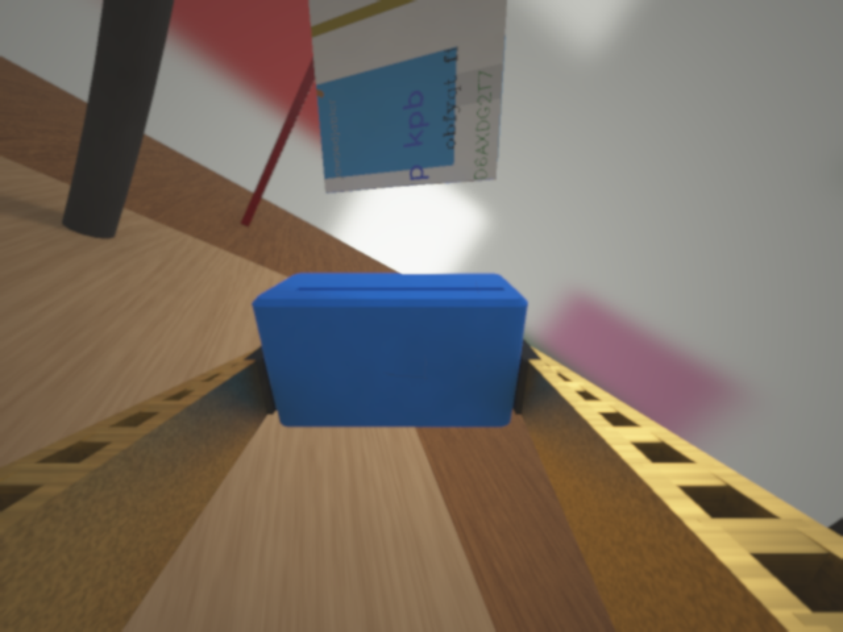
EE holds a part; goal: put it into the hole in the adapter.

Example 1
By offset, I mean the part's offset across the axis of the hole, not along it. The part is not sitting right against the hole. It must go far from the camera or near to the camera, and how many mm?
Near to the camera, by 15.6 mm.
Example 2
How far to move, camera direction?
15.6 mm toward the camera.
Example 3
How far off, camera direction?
15.6 mm too far from the camera.
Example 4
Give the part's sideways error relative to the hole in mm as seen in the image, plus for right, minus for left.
+0.8 mm
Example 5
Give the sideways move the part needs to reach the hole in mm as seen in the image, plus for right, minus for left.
-0.8 mm
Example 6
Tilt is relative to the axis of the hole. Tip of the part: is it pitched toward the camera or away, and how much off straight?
Toward, 6.6°
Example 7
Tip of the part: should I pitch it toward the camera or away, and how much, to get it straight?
Away, 6.6°
